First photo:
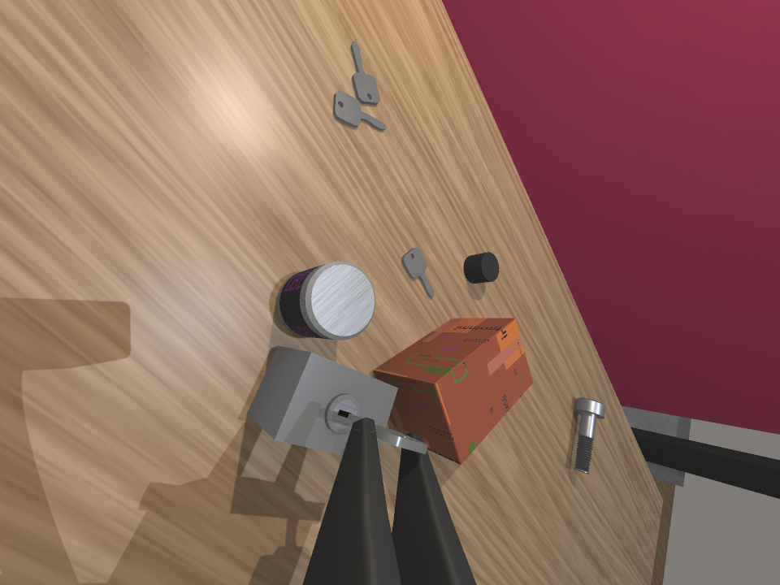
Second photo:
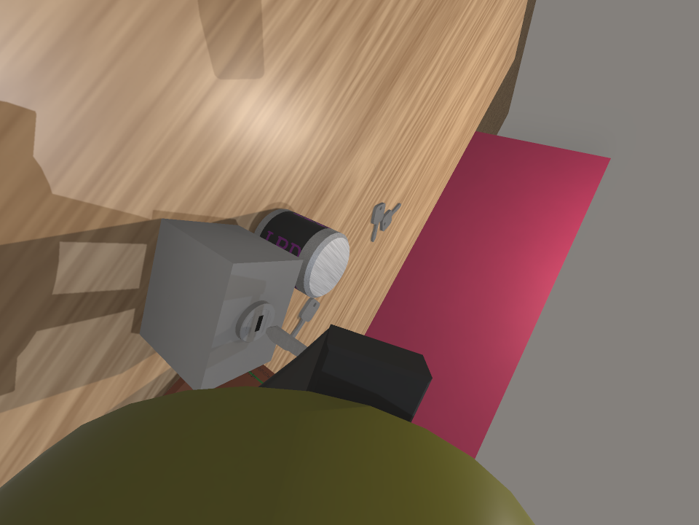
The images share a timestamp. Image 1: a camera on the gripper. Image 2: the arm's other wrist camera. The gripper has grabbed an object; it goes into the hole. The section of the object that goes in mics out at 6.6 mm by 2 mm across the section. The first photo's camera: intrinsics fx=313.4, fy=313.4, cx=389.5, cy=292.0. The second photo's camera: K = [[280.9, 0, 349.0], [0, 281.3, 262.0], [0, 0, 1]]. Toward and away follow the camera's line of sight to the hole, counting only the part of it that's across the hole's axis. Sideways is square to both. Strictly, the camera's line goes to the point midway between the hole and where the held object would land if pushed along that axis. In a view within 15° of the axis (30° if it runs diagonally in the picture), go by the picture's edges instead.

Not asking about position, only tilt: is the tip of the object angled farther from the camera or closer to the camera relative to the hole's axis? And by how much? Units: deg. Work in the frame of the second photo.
0°
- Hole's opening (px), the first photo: [344, 414]
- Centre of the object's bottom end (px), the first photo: [350, 416]
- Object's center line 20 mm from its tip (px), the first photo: [376, 428]
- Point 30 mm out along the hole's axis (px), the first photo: [384, 432]
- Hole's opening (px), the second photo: [259, 323]
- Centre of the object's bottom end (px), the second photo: [267, 329]
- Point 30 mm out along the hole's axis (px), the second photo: [316, 365]
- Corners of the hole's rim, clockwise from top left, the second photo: [259, 316], [263, 314], [259, 330], [254, 331]
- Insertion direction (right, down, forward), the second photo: [-0.81, -0.40, 0.43]
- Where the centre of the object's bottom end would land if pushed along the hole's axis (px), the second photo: [259, 323]
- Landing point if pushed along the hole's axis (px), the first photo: [345, 413]
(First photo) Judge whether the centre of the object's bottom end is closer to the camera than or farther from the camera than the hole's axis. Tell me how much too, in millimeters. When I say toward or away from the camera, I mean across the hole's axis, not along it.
0 mm
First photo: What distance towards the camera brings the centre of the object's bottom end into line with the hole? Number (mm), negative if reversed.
0
